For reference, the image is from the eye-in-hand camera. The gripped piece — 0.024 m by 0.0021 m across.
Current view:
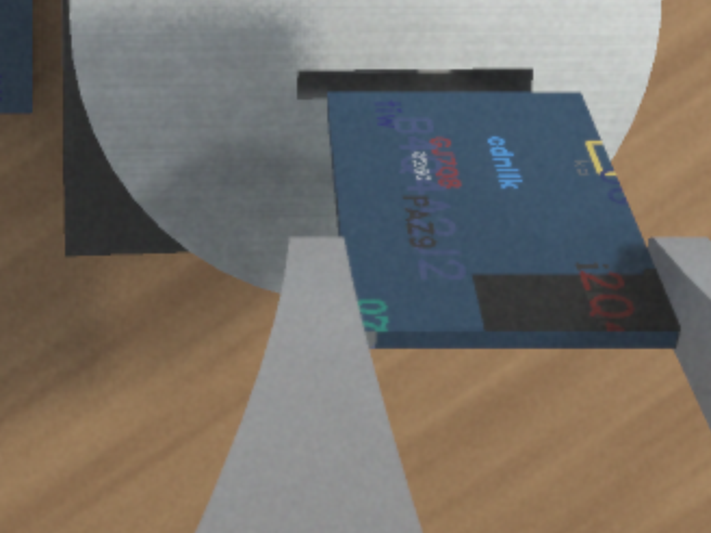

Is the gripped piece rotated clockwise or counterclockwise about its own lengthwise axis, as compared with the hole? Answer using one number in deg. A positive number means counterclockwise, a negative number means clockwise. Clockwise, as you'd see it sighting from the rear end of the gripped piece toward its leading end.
+2.9
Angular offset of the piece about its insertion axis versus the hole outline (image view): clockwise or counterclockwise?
counterclockwise
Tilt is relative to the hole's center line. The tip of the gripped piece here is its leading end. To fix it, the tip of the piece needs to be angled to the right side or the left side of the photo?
It needs to be angled to the left side.
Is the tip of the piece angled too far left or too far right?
Too far right
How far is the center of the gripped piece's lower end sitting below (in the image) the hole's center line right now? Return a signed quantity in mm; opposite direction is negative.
-0.2
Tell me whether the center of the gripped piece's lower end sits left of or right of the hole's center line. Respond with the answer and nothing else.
right
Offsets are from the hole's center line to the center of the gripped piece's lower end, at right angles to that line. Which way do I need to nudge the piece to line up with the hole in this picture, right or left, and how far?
Left, 0.9 mm
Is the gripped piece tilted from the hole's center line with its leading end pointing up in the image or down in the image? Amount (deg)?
20.3 degrees up
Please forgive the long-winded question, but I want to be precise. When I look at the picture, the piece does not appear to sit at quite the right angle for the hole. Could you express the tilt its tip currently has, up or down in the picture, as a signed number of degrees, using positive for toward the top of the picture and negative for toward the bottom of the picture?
+20.3°
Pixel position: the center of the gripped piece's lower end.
(453, 100)
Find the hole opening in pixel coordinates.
(416, 83)
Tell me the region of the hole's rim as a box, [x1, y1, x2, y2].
[296, 68, 533, 99]
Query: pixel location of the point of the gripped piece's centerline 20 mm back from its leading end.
(487, 235)
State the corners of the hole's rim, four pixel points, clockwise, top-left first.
(297, 70), (533, 68), (531, 96), (296, 99)
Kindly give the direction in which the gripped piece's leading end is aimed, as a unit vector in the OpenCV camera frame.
[0.00, -0.52, 0.86]
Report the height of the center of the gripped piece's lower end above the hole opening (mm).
9.0
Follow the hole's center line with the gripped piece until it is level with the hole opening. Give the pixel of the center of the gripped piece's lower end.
(425, 81)
